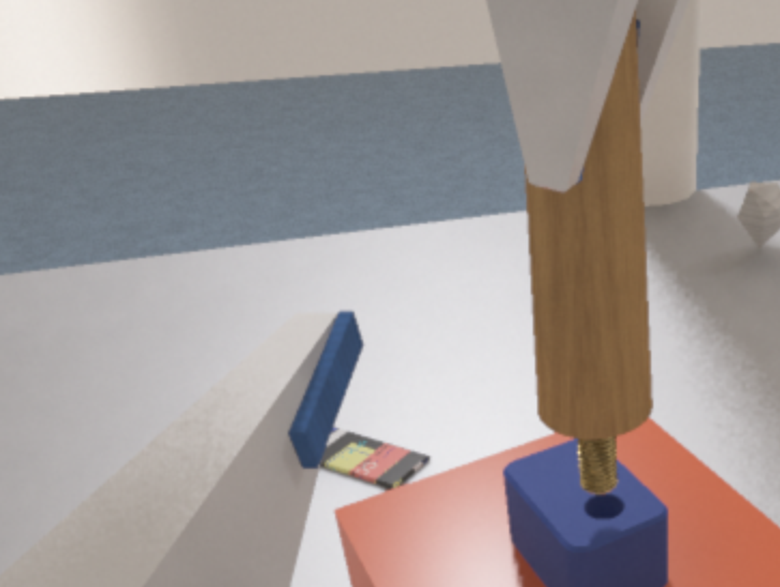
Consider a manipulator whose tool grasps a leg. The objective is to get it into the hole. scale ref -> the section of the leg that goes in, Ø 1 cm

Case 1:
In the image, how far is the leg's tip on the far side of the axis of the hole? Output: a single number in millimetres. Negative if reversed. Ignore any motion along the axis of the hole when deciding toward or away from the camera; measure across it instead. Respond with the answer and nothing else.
-3.2

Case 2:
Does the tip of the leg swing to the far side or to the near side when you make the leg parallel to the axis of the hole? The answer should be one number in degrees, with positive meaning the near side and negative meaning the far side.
0

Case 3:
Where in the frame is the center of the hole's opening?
(604, 506)

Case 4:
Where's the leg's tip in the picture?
(599, 483)

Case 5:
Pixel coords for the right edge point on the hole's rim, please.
(624, 505)

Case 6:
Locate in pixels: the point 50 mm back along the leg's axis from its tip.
(590, 310)

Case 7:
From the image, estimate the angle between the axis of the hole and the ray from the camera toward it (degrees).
52°

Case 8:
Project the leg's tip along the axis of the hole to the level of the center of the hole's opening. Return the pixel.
(600, 514)

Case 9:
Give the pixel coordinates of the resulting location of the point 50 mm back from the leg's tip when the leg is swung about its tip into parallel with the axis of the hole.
(590, 310)

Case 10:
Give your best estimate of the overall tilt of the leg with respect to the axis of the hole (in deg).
0°
